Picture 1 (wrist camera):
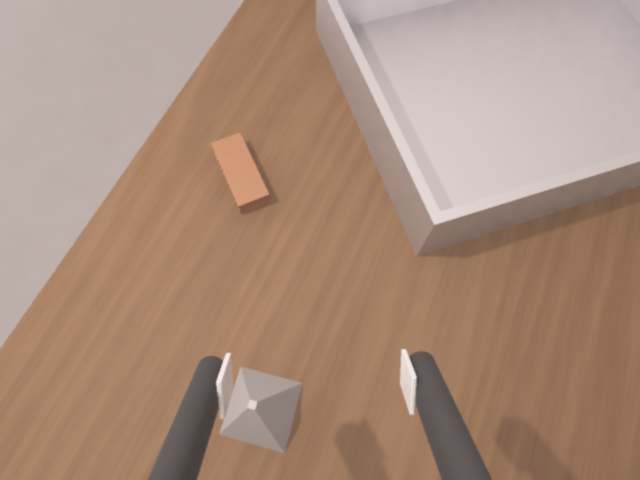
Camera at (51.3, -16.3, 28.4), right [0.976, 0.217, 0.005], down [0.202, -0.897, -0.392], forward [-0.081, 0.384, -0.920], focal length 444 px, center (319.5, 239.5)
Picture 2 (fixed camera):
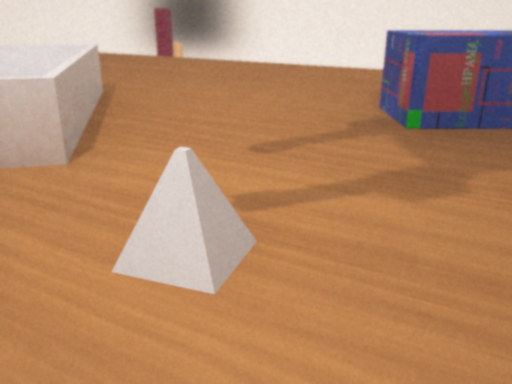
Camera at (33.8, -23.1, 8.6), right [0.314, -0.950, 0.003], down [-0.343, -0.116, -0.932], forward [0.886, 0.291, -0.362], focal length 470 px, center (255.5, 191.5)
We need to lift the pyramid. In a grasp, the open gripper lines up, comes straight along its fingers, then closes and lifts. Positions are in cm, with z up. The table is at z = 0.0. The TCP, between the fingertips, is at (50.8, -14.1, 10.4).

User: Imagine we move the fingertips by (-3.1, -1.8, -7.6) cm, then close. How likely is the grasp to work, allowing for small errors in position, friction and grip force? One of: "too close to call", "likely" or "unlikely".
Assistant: too close to call

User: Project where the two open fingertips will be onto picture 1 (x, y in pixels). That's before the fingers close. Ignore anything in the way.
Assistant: (192, 407) and (315, 404)
